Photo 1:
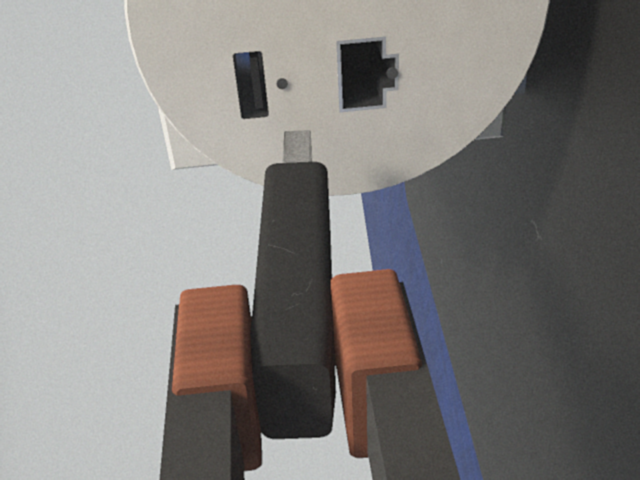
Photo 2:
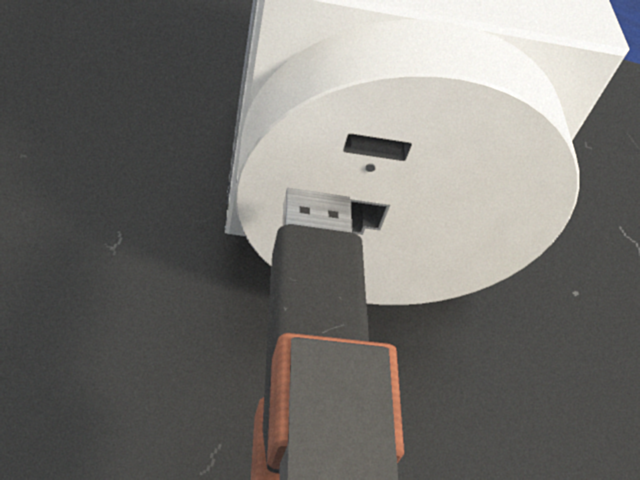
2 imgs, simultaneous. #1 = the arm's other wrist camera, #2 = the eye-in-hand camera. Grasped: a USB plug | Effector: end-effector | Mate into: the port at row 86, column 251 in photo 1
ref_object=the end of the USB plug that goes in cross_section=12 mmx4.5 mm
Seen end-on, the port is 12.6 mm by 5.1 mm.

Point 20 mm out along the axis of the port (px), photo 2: [381, 227]
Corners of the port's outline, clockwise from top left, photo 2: [347, 132], [412, 142], [405, 161], [342, 152]
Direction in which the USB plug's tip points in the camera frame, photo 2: [-0.01, -0.72, 0.70]
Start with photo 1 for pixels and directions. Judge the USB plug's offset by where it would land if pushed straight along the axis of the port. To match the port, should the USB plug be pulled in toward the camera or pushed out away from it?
Pulled in
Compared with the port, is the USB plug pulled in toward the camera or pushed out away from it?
Pushed out
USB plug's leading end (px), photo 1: [299, 160]
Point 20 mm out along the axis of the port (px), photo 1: [254, 144]
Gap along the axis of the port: 9.2 mm
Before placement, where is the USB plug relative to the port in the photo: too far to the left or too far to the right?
It's too far to the right.
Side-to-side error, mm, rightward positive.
7.0 mm
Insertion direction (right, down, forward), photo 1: [-0.10, -0.61, 0.79]
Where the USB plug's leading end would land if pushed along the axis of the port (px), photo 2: [317, 165]
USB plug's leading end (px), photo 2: [316, 199]
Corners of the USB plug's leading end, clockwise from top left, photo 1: [283, 130], [310, 129], [314, 188], [289, 189]
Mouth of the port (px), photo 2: [377, 147]
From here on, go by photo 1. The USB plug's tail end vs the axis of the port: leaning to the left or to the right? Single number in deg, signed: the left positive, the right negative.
5
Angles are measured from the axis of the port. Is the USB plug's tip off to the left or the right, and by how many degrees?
The right, 5°
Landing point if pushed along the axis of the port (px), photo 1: [295, 134]
